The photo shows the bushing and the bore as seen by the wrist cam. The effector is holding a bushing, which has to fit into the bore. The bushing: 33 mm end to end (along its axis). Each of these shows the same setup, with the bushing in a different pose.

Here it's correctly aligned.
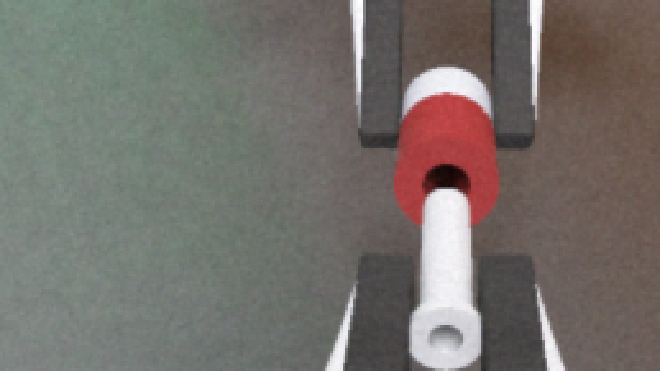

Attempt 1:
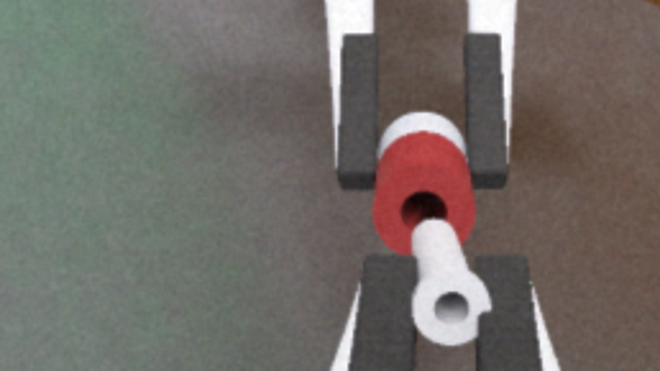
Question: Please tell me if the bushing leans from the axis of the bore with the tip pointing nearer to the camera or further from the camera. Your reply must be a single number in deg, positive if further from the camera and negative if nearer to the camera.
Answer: 8

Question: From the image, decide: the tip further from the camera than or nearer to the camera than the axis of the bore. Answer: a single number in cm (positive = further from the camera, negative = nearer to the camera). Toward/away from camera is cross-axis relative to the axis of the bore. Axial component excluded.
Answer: 0.07
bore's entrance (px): (424, 212)

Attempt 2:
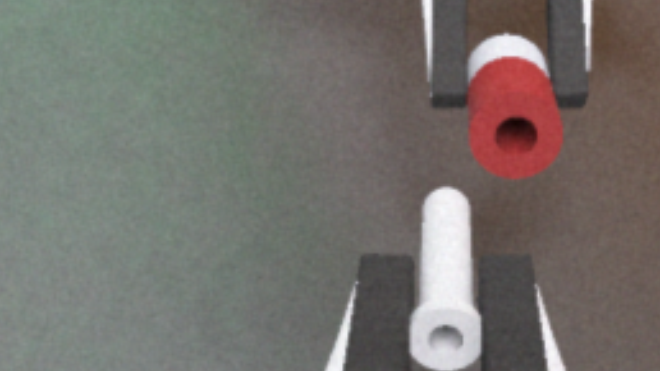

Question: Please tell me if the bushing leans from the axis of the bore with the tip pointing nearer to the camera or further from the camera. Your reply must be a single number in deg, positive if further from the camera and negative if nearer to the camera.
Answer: 0

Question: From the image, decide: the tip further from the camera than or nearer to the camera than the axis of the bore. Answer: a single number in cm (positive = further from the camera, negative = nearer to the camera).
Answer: -0.15
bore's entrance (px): (516, 136)

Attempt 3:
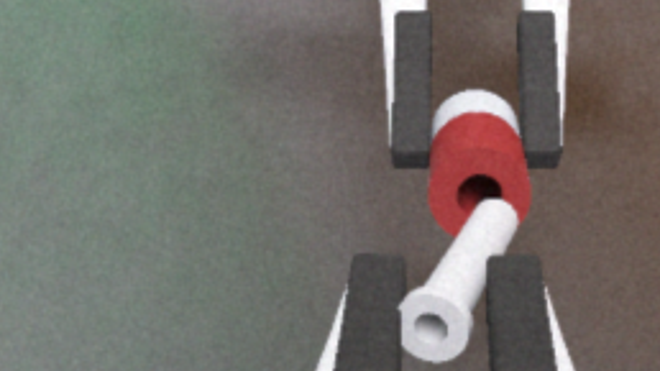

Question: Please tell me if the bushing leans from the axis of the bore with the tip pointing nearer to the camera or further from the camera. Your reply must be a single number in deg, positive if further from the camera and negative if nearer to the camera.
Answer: 2

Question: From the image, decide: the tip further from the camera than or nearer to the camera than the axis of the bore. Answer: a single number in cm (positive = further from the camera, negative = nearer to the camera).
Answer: -0.07
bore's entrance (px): (479, 195)

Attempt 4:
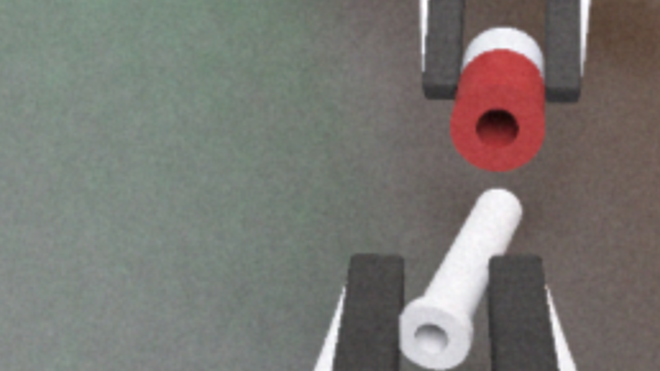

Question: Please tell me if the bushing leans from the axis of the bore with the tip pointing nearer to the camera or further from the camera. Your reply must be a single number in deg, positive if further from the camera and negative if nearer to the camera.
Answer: -1

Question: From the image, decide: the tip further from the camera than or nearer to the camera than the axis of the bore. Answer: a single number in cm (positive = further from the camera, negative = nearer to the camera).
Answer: 0.08
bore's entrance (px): (497, 128)

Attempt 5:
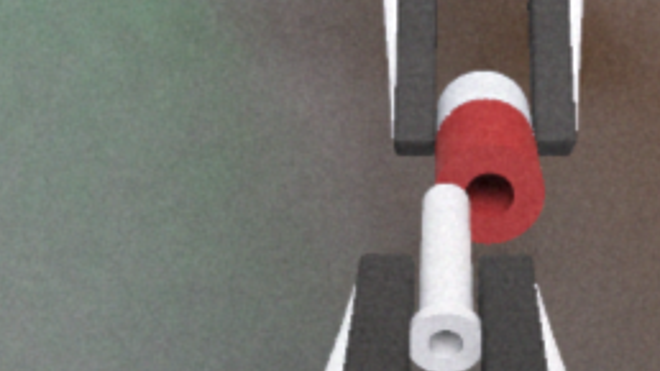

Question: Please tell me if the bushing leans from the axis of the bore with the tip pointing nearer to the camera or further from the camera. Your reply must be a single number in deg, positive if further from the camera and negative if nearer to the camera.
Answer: -3

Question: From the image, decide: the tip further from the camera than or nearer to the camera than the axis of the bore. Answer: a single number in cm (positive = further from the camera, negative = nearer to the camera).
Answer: 0.05
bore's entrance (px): (489, 195)

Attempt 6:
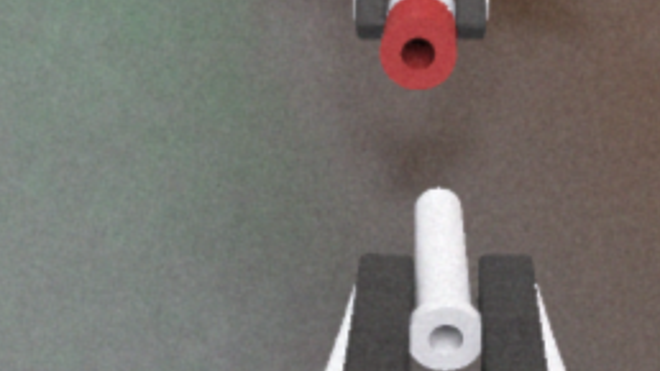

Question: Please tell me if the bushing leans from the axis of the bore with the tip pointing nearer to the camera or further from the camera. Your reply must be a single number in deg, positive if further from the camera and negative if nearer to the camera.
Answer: 0
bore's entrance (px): (418, 54)

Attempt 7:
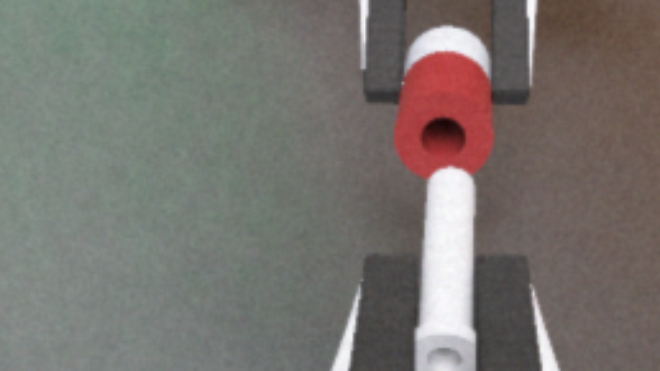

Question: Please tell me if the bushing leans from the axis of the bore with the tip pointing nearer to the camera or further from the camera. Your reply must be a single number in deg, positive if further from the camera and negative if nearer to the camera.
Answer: -10

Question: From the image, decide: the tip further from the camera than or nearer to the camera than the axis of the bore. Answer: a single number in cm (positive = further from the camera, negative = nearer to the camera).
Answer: -0.16
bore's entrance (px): (443, 137)
